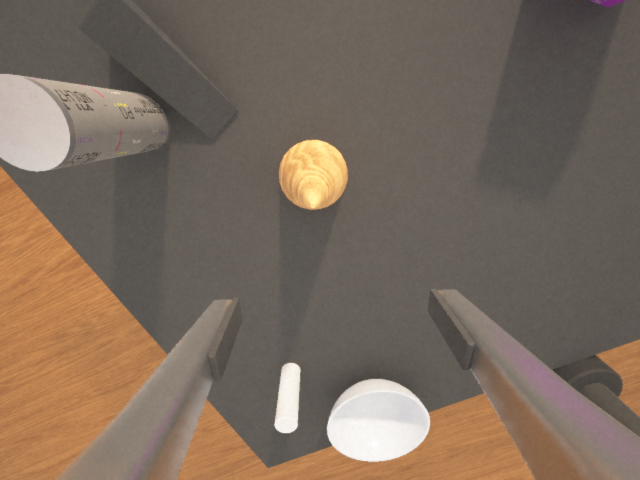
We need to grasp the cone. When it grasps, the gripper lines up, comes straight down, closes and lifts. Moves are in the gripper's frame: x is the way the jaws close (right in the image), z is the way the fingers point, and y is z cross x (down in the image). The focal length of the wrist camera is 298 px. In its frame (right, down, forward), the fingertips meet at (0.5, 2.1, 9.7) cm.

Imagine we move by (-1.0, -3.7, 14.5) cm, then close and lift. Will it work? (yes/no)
no

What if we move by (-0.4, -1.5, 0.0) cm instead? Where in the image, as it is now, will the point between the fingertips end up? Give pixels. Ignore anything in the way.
(322, 263)

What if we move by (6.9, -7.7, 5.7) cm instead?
(490, 57)
